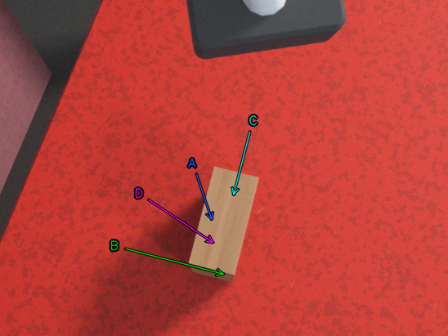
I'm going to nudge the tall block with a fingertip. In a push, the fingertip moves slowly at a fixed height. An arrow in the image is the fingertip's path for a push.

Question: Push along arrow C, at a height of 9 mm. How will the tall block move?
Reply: It slides along with almost no turn.
